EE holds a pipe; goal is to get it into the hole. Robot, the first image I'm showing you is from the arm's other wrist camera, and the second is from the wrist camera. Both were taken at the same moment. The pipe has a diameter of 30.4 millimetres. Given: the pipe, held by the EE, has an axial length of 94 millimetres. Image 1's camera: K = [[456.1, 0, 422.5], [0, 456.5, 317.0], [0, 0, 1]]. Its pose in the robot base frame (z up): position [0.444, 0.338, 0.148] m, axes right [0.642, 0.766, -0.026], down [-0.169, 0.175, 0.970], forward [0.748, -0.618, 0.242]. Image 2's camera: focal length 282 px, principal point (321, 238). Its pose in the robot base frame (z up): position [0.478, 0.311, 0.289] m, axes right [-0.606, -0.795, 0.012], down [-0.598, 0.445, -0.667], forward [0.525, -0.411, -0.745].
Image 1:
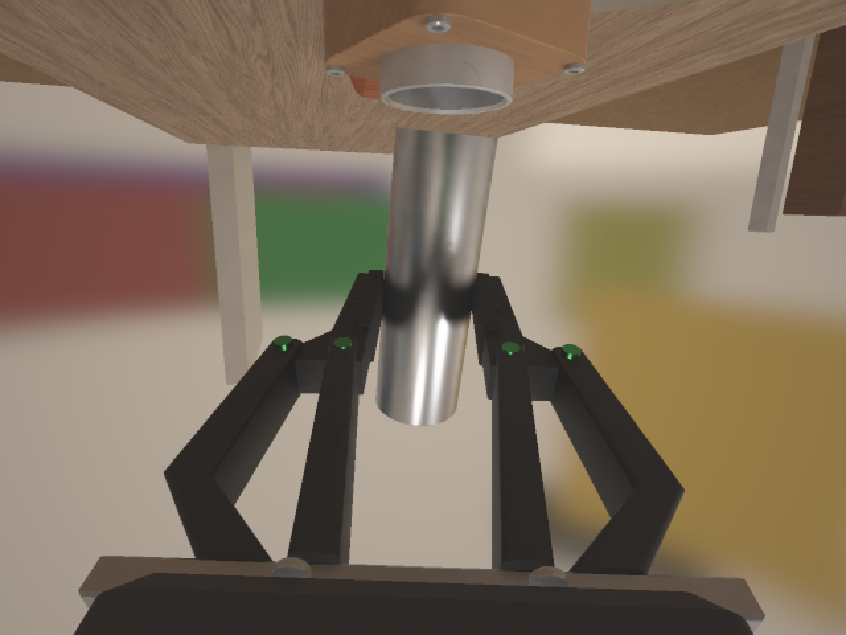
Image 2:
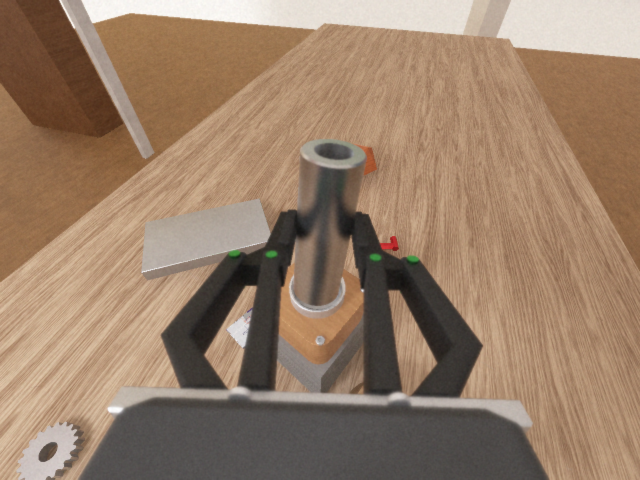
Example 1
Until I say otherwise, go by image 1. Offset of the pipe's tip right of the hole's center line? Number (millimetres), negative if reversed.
0.6

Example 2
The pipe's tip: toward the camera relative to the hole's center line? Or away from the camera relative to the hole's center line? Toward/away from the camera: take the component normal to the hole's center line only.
toward

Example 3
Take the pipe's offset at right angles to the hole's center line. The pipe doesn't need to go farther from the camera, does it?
Yes, it does.

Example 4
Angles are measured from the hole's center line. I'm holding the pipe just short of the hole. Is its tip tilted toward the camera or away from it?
Toward the camera.

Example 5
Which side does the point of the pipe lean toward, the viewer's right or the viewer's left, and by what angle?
The viewer's right, 5°

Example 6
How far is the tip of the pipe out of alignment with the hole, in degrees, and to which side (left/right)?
5 degrees, right
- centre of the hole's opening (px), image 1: (445, 102)
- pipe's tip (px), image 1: (446, 132)
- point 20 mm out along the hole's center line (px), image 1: (443, 170)
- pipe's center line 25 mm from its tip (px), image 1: (437, 217)
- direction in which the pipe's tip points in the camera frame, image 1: [0.10, -0.92, -0.38]
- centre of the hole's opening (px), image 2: (317, 285)
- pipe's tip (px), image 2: (316, 287)
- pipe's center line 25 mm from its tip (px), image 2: (319, 260)
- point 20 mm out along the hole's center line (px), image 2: (317, 269)
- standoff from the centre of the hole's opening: 9.8 mm
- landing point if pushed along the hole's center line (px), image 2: (316, 294)
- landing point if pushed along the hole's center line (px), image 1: (448, 96)
